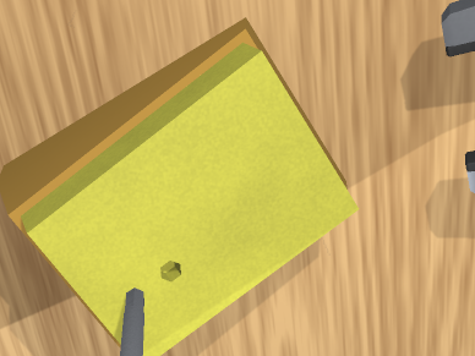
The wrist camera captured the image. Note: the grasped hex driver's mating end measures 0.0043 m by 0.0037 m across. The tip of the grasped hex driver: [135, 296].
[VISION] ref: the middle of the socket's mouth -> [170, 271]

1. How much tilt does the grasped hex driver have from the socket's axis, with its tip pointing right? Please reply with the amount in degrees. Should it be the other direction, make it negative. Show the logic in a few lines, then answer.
Tip at [135, 296]
20 mm back along its center line: [132, 336]
If it were straight, that would be at [159, 337]
The difference has a component of 25.9 px left
At about 5.04 px/mm, that's 25.9 / 5.04 = 5.1 mm
Its back end leans asin(5.1 / 20) = 15° that way, so its tip points right
Answer: 15
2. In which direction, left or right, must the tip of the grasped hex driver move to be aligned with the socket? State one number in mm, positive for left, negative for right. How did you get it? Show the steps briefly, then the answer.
Tip at [135, 296], socket at [170, 271]
Gap along the axis ≈ 0.6 mm
Pushed straight in, it lands at [134, 295]
Its miss has a component of 35.3 px left
Scale that way ≈ 4.57 px/mm
Offset = 35.3 / 4.57 = 7.7 mm
Answer: -7.7
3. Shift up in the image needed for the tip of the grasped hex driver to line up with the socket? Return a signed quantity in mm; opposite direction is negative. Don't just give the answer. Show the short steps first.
Tip at [135, 296], socket at [170, 271]
Gap along the axis ≈ 0.6 mm
Pushed straight in, it lands at [134, 295]
Its miss has a component of 21.7 px down in the image
Scale that way ≈ 4.33 px/mm
Offset = 21.7 / 4.33 = 5.0 mm
Answer: 5.0
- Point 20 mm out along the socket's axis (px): [198, 309]
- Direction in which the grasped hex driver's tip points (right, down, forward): [0.09, -0.41, 0.91]
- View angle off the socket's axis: 27°
